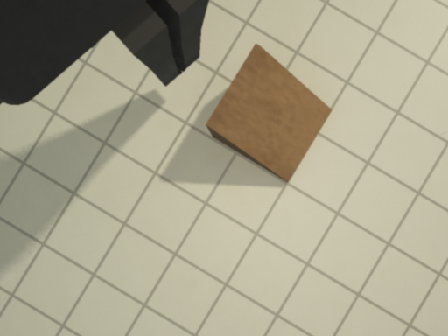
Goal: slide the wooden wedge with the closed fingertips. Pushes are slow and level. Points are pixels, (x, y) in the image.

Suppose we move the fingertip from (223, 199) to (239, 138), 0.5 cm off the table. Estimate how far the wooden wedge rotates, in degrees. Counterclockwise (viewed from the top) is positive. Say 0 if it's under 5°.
-18

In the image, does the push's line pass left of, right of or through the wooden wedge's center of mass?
Left of it

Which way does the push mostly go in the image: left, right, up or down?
up
